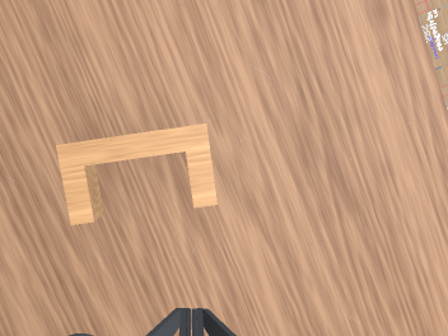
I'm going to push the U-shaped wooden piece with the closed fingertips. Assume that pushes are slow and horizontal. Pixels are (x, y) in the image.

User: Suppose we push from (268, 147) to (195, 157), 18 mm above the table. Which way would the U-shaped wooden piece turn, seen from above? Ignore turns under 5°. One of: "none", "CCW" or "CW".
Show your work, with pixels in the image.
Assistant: In the image, it goes mostly left.
The center of mass is at (138, 162).
The push's line passes through the center of mass.
Pushing left, through the center of mass, slides it with almost no turn.
Answer: none
